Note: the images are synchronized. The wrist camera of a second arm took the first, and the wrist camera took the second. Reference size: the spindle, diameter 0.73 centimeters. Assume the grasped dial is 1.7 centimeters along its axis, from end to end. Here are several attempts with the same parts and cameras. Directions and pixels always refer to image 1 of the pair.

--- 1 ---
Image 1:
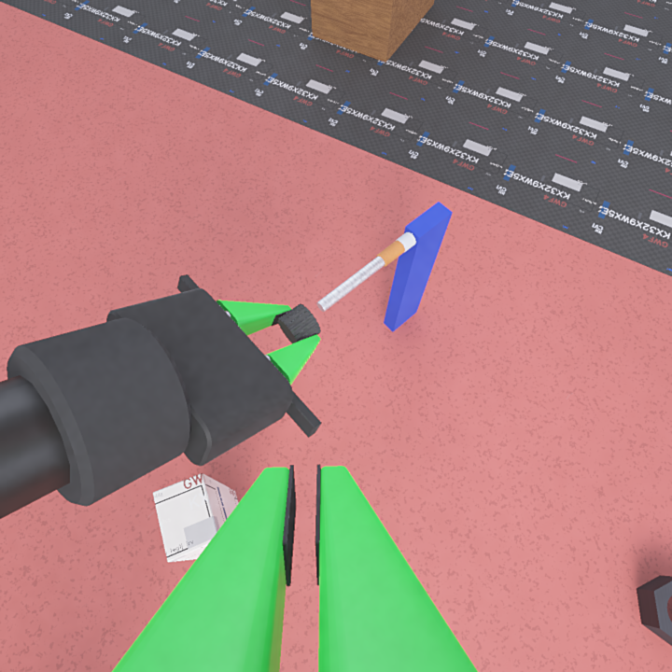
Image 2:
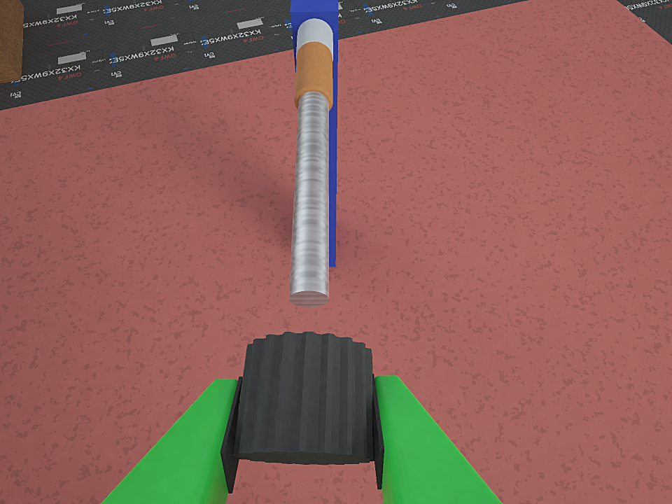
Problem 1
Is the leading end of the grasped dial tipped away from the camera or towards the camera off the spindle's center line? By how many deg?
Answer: 0°
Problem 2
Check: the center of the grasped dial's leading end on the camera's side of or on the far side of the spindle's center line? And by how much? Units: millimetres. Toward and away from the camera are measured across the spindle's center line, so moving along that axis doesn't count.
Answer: far side, 3 mm
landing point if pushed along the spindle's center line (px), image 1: (320, 309)
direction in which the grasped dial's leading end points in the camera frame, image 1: [0.77, -0.57, 0.28]

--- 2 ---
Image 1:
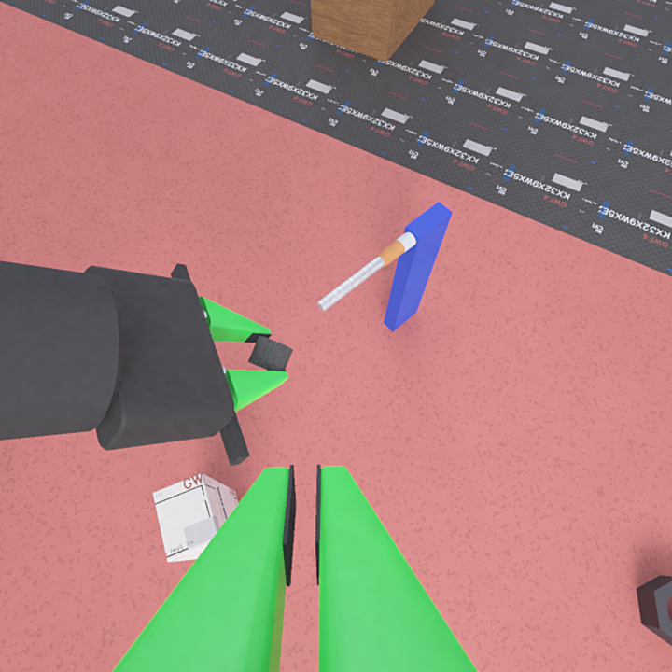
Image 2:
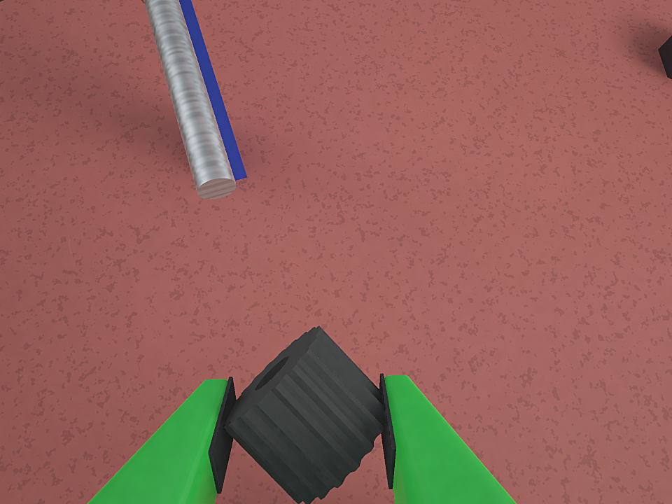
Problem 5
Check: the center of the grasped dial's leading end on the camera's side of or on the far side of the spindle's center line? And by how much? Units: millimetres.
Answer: far side, 2 mm
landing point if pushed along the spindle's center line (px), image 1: (320, 308)
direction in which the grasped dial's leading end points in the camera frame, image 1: [0.37, -0.92, 0.14]

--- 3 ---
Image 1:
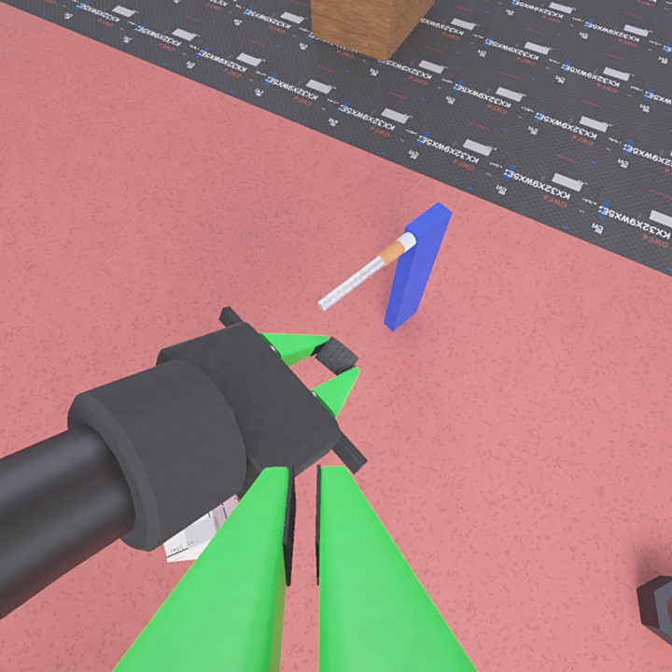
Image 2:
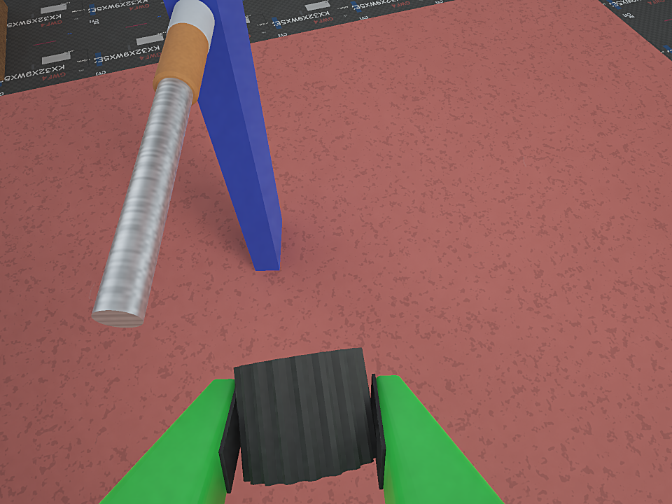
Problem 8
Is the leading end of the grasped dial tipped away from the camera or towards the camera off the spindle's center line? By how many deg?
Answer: towards, 12°
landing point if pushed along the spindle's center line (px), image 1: (349, 344)
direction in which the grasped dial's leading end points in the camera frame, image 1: [0.63, -0.77, 0.08]
